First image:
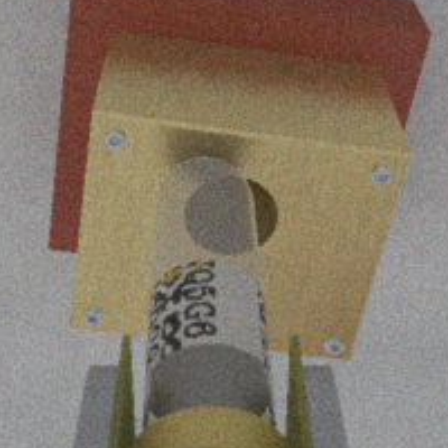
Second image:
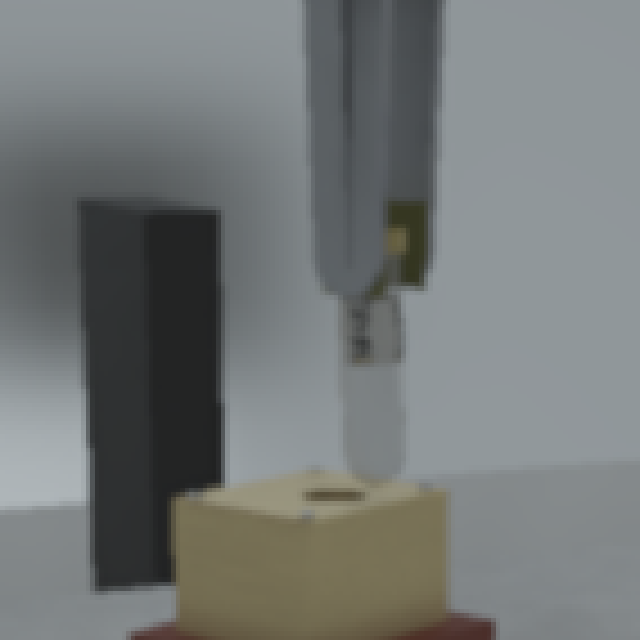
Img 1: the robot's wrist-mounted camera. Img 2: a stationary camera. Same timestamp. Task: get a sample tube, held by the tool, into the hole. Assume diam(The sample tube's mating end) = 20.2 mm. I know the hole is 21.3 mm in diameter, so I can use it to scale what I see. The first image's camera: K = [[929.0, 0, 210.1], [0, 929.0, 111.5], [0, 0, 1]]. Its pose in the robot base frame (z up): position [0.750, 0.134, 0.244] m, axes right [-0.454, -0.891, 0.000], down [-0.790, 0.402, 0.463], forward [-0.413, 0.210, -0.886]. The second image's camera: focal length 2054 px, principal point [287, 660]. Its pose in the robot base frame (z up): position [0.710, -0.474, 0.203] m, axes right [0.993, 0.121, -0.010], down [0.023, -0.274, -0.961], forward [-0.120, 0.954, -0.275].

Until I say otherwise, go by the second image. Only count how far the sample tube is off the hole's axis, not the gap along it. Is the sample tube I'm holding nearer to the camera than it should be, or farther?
It's nearer than it should be.
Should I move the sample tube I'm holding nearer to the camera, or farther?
I should move it farther.
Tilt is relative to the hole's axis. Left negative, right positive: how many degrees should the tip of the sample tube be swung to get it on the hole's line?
-2°
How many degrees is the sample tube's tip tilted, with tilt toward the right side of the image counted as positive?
2°
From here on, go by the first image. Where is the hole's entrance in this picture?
[231, 216]
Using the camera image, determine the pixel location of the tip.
[204, 179]
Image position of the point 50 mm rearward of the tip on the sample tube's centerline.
[207, 344]
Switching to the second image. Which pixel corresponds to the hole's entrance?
[334, 495]
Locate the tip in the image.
[375, 484]
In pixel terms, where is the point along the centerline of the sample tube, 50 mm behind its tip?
[370, 331]
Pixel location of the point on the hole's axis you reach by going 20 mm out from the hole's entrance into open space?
[334, 435]
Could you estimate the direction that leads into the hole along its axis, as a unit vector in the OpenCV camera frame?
[0.01, 0.96, 0.27]
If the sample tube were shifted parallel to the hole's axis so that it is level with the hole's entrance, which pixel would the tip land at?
[375, 496]
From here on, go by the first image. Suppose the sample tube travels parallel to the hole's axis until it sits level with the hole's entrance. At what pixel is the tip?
[204, 170]
